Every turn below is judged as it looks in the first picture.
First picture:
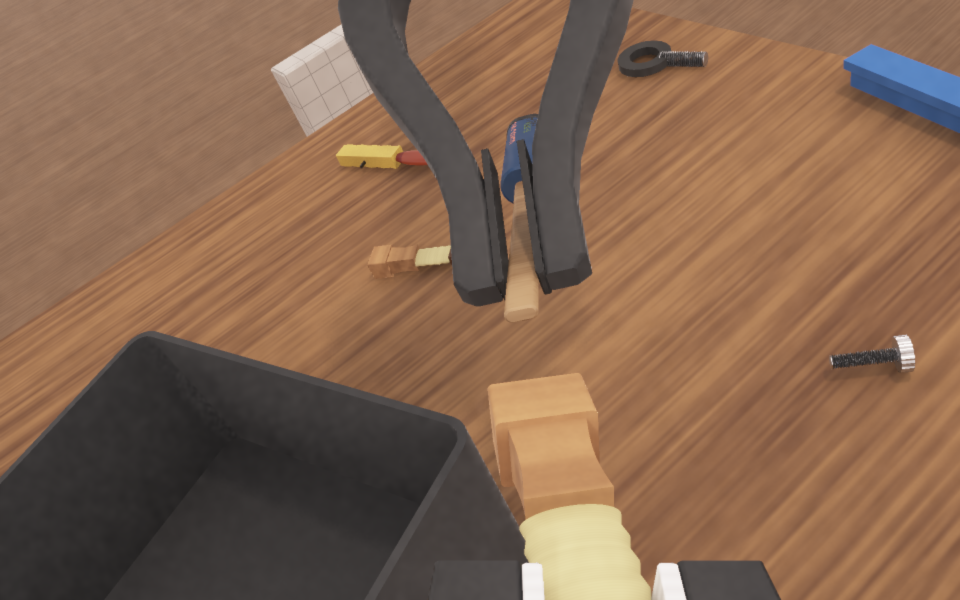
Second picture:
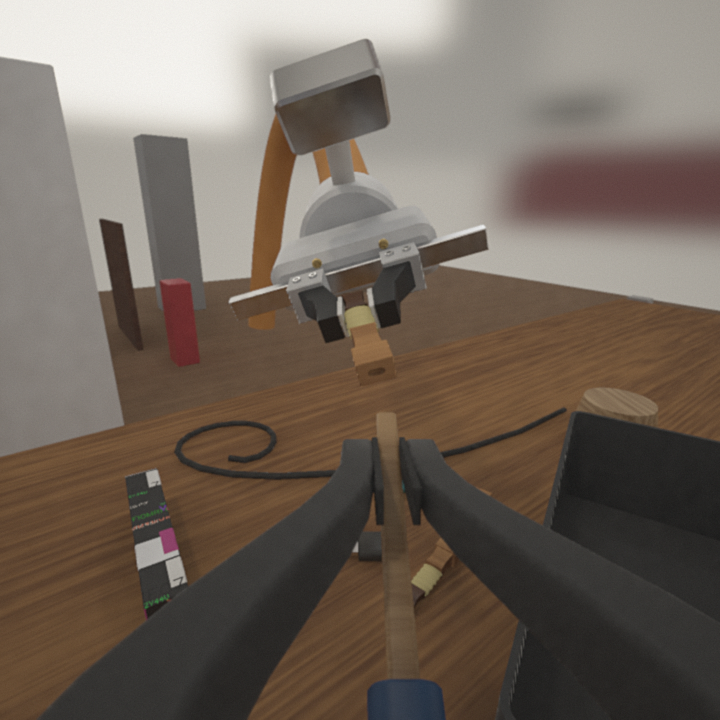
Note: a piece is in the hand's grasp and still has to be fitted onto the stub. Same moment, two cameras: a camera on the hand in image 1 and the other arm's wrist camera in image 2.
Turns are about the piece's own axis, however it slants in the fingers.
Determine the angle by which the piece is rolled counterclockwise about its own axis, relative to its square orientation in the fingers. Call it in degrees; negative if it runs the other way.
5
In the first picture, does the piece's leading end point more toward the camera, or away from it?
away
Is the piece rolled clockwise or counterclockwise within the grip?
counterclockwise
